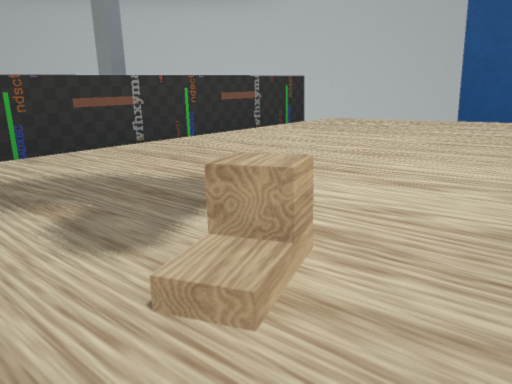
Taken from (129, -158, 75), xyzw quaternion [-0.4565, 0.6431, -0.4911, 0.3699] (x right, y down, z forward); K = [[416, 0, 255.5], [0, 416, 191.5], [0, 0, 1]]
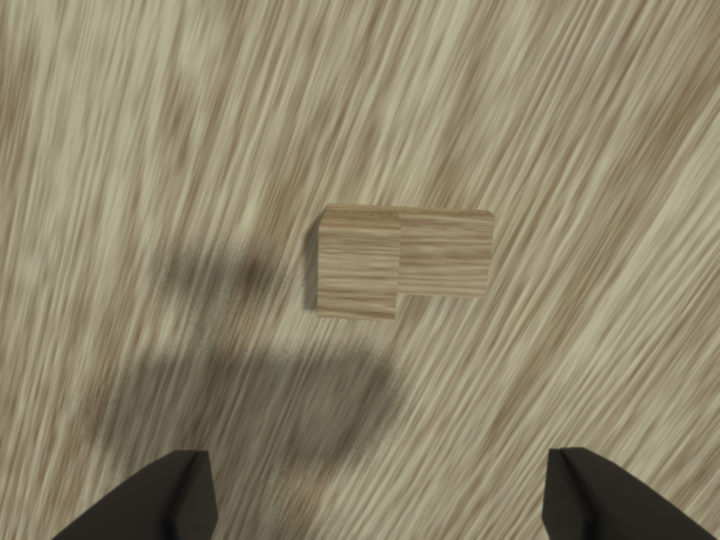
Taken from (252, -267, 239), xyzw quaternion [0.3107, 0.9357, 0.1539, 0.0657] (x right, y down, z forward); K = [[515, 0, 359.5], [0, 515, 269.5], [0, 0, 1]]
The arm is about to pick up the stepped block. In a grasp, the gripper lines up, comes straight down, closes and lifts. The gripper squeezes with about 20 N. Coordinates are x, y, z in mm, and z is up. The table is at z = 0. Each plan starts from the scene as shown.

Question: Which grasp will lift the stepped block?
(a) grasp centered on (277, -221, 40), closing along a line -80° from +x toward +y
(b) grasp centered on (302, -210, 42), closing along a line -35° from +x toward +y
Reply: (b)

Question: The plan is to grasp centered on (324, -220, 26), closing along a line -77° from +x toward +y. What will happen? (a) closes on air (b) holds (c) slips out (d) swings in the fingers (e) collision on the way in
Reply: c

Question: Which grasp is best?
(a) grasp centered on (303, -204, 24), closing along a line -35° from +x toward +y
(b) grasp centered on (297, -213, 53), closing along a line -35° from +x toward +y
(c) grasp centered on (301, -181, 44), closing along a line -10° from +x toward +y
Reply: (a)

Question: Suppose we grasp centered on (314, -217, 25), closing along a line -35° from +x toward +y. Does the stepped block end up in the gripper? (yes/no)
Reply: yes

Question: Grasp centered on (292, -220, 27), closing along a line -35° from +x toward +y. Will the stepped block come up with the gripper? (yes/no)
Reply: yes

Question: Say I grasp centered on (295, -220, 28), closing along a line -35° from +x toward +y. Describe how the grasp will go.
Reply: It's held firmly, and lifts cleanly.

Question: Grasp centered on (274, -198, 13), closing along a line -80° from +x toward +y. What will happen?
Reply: A finger hits the stepped block on the way in.

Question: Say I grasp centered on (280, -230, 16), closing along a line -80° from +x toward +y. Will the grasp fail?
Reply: Yes.
